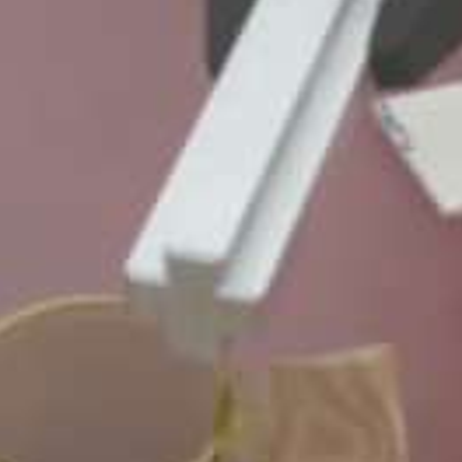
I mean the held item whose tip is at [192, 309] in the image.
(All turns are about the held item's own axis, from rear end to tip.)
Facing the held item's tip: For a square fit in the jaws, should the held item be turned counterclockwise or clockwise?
counterclockwise
